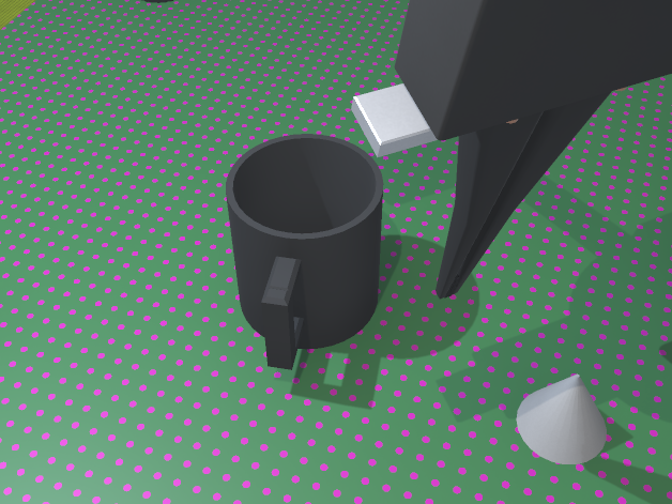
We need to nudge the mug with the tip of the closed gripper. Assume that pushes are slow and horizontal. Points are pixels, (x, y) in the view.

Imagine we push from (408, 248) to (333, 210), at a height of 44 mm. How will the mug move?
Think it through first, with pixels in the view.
In the view, it goes mostly left.
The center of mass is at (304, 258). Projected to the push's height, it's at (304, 246).
The push's line passes above the center of mass.
Pushing left, above the center of mass, turns it counterclockwise.
Answer: It slides, and turns counterclockwise by about 30° (seen from above).
